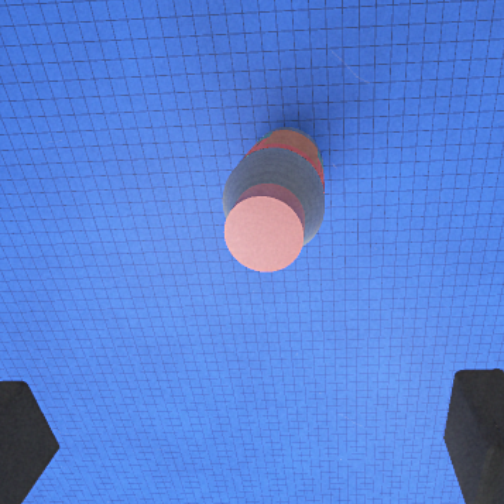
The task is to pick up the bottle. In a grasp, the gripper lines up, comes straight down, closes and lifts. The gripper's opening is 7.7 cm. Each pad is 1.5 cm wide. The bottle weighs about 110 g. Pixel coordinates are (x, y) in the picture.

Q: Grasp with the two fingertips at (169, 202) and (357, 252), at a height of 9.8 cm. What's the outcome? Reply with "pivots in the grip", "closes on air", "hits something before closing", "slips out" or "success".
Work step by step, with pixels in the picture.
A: Way in: clear.
The fingers overlap it by 2.1 cm from their tips.
Width at the pads: 2.8 cm
Once gripped, the pads press on it about 15° from head-on.
Weight: about 110 g
Center of mass: (280, 188), 0.5 cm horizontally from the middle of where it's gripped
The pads can hold that.
Answer: success
